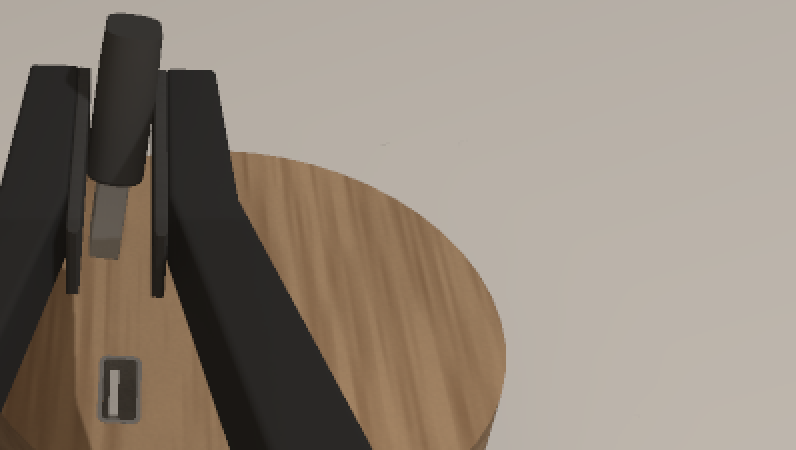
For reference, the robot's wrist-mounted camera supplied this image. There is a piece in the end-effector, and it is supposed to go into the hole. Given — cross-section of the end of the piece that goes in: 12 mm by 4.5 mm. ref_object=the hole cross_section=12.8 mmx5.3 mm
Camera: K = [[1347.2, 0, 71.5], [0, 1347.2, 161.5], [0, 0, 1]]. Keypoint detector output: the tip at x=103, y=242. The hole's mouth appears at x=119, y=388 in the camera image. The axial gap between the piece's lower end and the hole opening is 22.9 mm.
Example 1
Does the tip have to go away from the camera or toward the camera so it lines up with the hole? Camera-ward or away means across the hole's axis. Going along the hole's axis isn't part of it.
Toward
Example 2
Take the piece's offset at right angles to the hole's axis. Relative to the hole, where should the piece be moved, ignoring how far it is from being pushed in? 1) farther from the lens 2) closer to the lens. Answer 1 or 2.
2
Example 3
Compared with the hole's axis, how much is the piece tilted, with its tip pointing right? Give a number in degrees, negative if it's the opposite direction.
-6
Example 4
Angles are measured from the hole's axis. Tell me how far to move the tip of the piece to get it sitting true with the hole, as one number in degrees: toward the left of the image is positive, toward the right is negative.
-6°
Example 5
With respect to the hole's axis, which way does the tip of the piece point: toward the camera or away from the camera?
Toward
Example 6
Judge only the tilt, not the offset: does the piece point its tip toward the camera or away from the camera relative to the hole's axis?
Toward
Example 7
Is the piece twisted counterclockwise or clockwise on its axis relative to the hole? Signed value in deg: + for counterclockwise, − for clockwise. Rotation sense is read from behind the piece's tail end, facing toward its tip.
0
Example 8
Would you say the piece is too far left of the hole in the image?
Yes
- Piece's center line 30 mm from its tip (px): x=130, y=53
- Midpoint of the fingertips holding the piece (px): x=121, y=99
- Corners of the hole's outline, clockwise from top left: x=104, y=358, x=137, y=360, x=136, y=420, x=101, y=418
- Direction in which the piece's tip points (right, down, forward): [-0.12, 0.93, 0.35]
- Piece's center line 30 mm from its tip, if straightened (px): x=108, y=78
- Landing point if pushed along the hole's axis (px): x=100, y=349
